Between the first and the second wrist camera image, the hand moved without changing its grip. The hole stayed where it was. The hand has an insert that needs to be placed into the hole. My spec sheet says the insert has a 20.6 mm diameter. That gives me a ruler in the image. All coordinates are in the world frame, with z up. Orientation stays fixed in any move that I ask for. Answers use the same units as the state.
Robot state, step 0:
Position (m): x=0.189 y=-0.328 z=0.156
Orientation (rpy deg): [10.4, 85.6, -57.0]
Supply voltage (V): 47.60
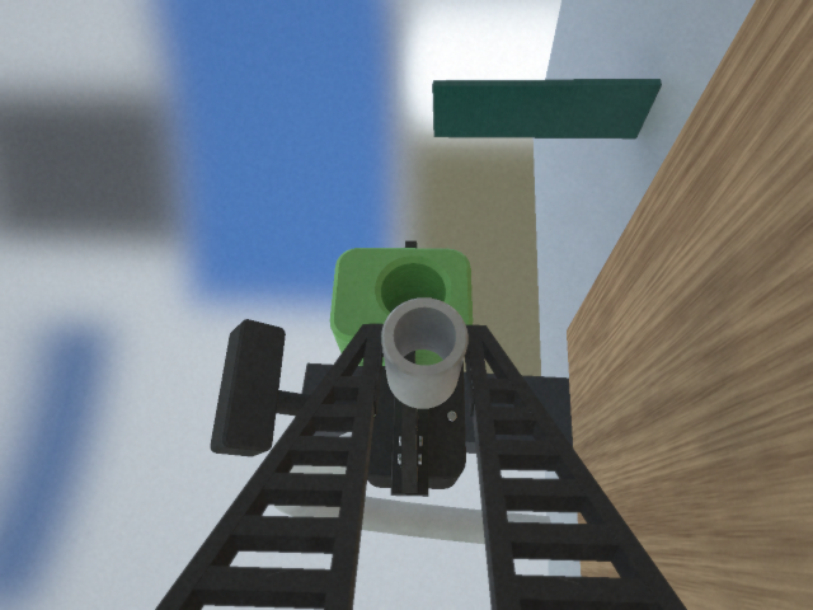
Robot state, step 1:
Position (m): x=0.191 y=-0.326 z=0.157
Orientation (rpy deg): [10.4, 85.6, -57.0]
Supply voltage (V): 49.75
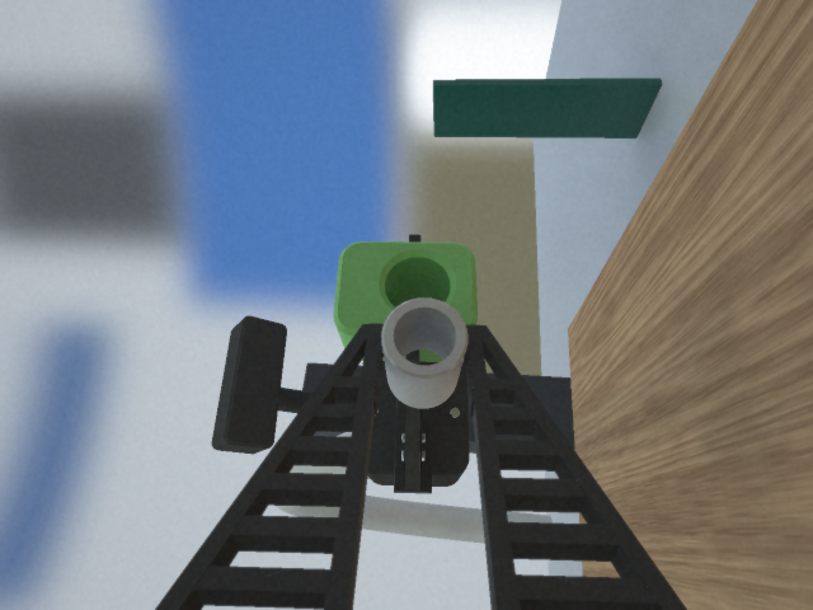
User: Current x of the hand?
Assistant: 0.191 m
